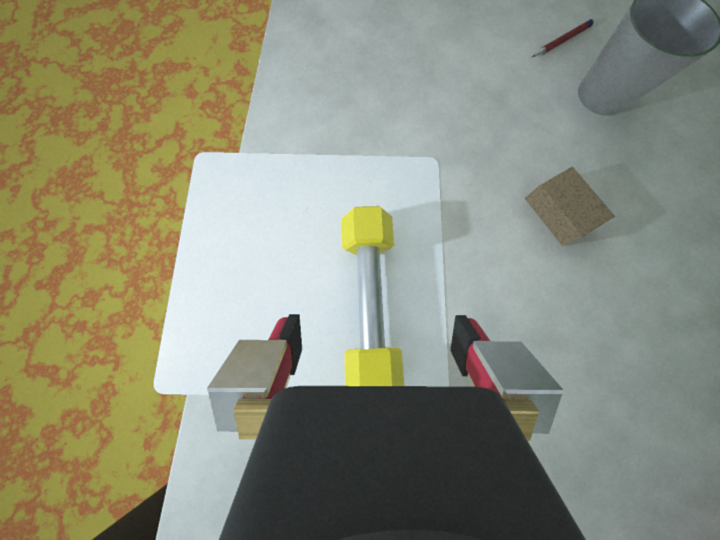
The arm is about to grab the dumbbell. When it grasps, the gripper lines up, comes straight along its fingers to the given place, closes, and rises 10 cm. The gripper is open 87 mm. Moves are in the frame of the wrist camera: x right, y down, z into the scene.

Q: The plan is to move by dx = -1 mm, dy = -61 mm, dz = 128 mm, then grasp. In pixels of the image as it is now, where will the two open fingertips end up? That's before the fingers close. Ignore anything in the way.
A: (325, 245) and (410, 246)

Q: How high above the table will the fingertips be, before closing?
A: 32 mm

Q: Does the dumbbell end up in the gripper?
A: No.

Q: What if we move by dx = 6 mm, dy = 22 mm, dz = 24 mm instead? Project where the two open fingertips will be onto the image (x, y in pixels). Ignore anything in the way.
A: (318, 357) and (450, 358)

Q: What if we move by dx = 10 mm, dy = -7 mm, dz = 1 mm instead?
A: (318, 320) and (468, 321)

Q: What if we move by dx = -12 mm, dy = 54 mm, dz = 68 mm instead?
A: (304, 381) and (411, 381)

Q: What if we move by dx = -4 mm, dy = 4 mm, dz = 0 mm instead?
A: (295, 339) and (446, 340)

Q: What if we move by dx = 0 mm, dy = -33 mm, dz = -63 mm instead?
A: (265, 278) and (509, 280)

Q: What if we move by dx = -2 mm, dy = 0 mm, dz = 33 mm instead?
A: (308, 321) and (434, 322)

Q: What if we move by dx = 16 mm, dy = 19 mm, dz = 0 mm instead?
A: (329, 365) and (480, 366)
